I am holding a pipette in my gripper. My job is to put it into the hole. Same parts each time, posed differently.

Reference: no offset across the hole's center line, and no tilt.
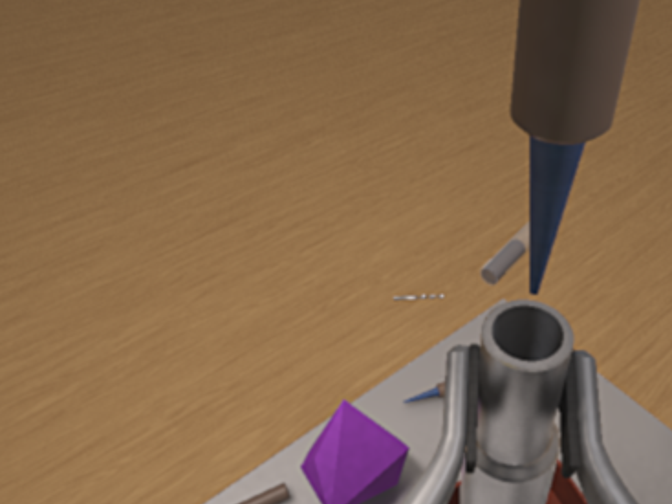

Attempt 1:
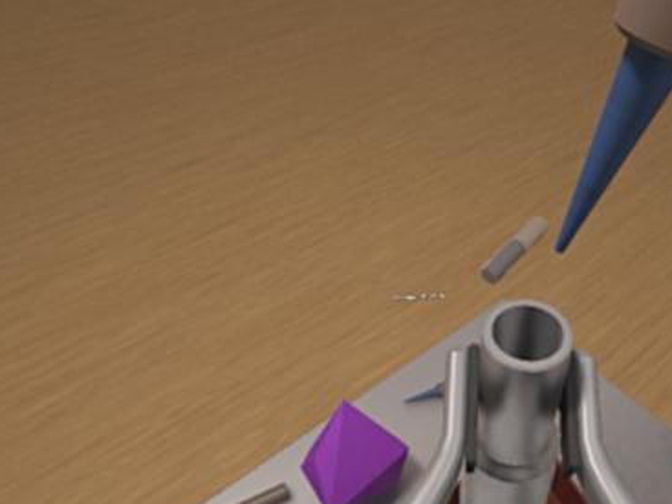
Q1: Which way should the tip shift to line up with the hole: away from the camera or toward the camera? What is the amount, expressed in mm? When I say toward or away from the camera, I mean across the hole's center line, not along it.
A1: away, 2 mm
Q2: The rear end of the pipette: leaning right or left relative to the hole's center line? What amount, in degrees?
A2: right, 14°
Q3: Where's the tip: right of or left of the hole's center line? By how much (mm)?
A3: right, 3 mm
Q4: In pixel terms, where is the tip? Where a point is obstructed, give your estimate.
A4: [559, 250]

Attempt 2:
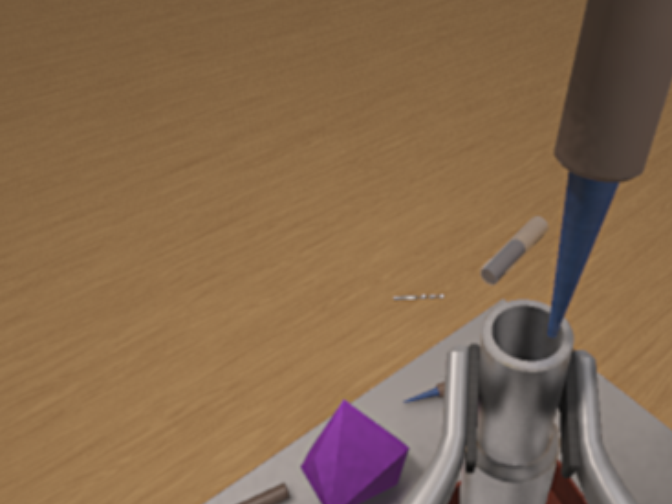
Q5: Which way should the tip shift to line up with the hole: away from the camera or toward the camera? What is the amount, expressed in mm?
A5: away, 1 mm
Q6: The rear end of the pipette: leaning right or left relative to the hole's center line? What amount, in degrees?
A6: right, 3°
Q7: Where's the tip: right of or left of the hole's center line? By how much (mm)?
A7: right, 4 mm
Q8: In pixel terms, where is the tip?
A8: [551, 335]

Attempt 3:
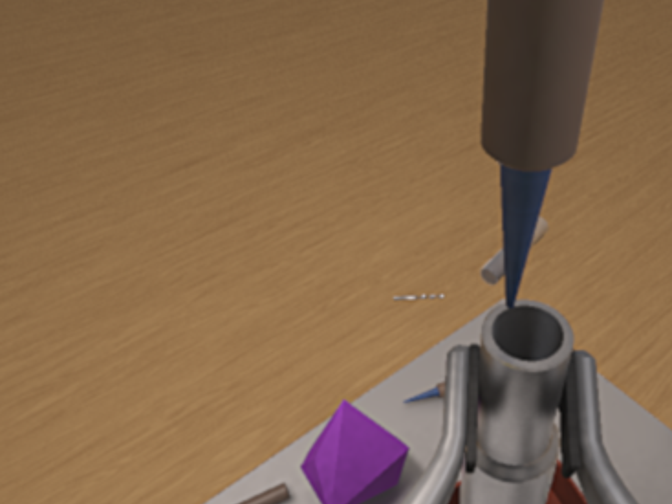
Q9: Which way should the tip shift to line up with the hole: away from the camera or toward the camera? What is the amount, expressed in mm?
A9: toward, 1 mm
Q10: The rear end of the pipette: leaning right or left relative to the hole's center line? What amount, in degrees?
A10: 0°
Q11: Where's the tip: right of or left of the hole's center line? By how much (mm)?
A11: left, 4 mm
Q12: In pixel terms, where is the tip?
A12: [509, 305]

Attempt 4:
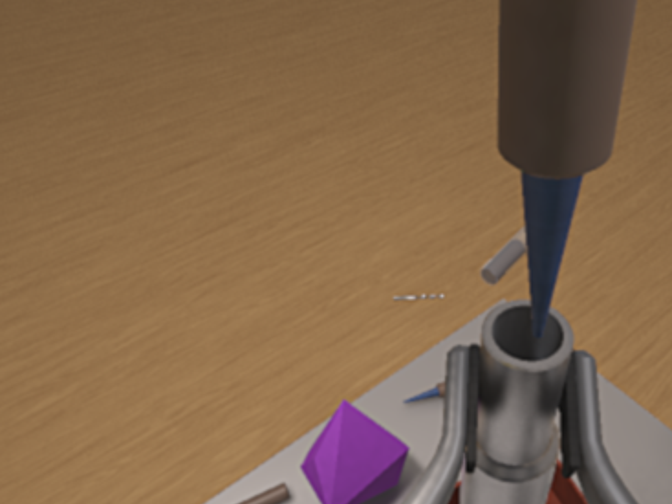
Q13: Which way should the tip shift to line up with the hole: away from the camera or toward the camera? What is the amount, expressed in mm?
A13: away, 10 mm
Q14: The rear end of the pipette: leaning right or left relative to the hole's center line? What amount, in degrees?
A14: left, 3°
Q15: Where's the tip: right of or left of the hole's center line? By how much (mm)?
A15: right, 2 mm
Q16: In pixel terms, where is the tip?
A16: [537, 333]

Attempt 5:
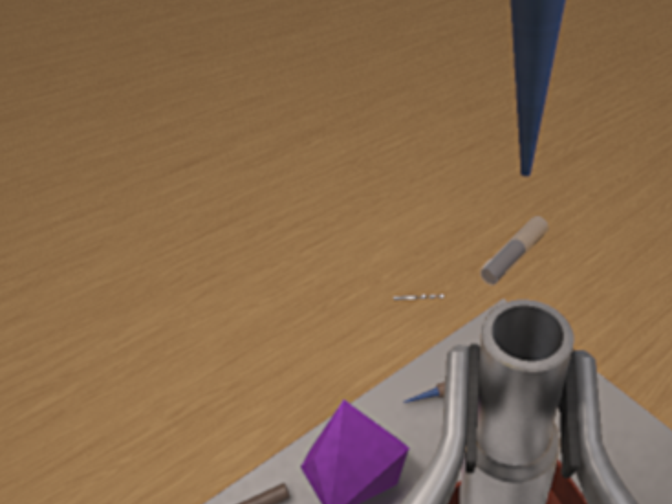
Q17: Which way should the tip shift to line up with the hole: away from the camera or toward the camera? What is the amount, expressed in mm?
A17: toward, 6 mm
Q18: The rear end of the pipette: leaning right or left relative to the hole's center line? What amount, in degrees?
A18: left, 2°
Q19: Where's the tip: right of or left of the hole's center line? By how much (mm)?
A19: left, 4 mm
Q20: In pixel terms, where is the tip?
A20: [525, 173]

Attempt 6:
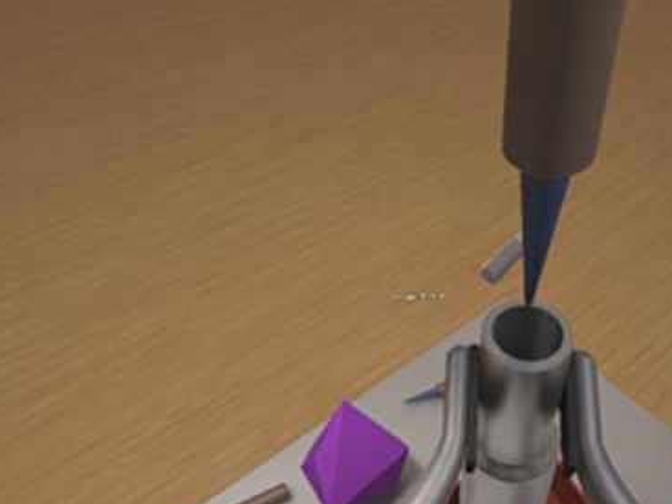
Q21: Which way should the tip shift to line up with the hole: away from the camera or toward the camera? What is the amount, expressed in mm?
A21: toward, 4 mm
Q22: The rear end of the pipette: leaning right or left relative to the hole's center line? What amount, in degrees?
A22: left, 1°
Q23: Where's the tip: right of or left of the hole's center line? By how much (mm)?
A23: left, 1 mm
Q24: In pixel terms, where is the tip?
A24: [528, 301]

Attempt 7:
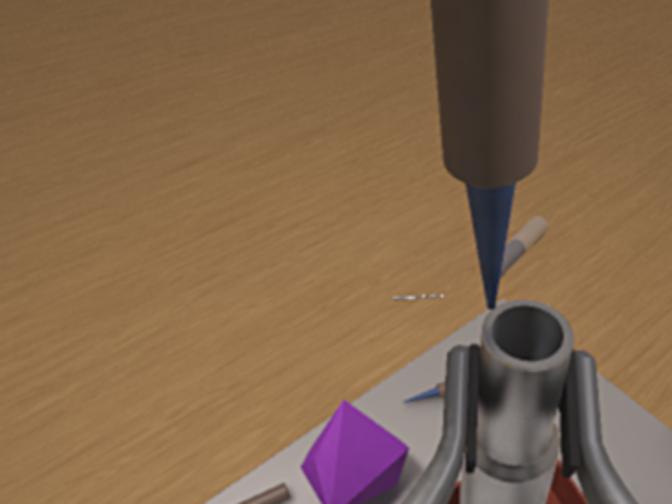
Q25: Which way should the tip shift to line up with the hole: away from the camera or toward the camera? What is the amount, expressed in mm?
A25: toward, 2 mm
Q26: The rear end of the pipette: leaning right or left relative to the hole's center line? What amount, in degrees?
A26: left, 3°
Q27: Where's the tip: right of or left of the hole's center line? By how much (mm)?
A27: left, 7 mm
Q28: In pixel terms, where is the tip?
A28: [491, 306]
